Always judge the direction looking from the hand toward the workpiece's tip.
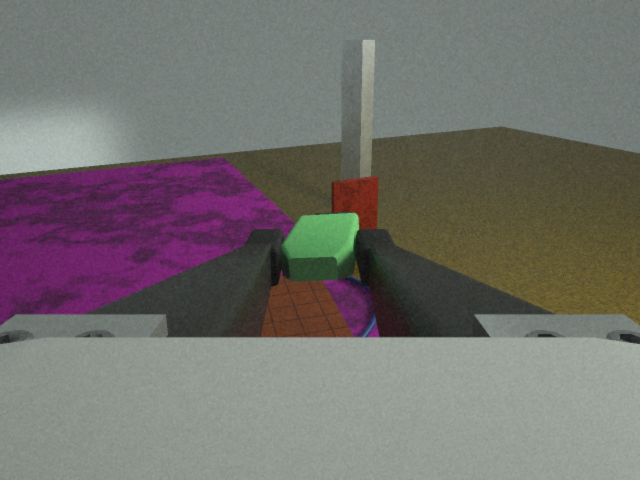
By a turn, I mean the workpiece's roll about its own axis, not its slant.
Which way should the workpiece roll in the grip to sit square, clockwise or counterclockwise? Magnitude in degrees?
clockwise, 5 degrees

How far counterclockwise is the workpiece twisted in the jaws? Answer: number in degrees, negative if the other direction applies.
5
